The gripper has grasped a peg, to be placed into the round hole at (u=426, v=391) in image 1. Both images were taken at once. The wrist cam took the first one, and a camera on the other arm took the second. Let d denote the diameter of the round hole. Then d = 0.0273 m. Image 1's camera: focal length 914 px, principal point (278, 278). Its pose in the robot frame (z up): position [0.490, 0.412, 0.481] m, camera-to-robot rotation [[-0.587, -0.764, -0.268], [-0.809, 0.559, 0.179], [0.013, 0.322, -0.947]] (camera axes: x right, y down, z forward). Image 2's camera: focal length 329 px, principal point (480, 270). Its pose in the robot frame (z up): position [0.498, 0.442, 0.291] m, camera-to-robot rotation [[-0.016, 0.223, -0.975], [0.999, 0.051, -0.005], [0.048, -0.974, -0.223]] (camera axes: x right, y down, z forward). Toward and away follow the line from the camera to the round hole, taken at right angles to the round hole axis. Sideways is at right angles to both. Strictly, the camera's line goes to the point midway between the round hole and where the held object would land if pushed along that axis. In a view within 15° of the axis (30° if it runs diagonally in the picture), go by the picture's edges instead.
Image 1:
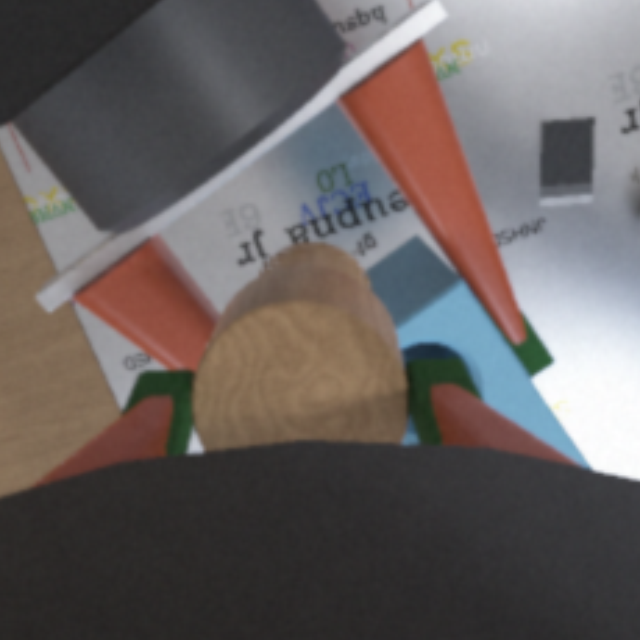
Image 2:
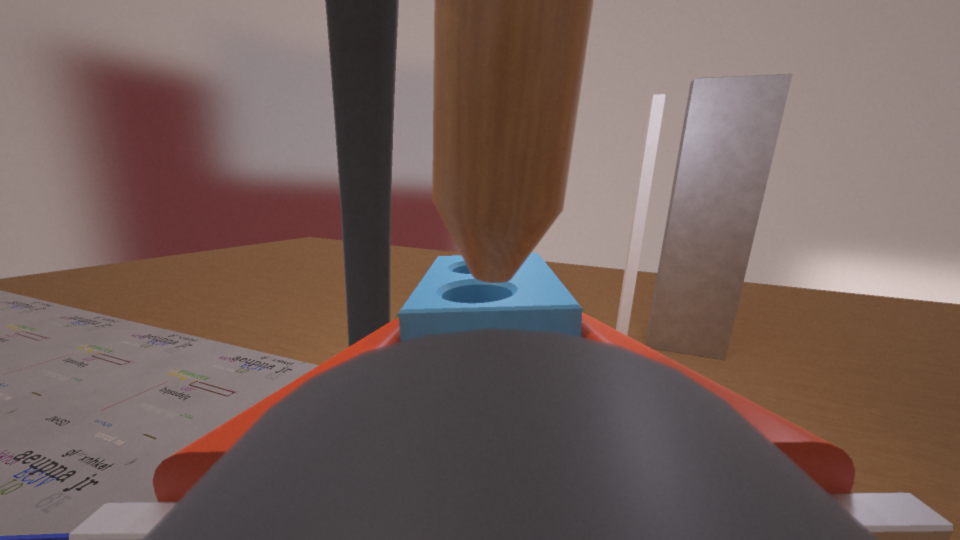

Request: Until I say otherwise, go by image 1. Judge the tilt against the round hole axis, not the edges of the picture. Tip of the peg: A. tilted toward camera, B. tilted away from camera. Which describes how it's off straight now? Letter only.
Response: B
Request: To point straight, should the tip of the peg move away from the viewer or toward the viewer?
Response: toward
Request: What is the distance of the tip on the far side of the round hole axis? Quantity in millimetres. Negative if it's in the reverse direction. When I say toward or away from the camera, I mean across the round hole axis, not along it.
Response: -47.5
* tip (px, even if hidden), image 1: (314, 283)
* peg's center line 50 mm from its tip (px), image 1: (306, 347)
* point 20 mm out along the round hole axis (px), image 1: (444, 421)
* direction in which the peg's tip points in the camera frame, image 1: [0.07, -0.24, 0.97]
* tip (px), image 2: (492, 275)
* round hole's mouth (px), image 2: (477, 289)
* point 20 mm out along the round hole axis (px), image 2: (474, 237)
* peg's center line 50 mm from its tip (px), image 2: (512, 7)
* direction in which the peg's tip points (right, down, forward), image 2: [-0.06, 0.94, 0.34]
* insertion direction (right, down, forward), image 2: [0.04, 0.97, 0.24]
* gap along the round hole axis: 18.5 mm
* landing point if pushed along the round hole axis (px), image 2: (494, 349)
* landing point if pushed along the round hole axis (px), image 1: (306, 264)
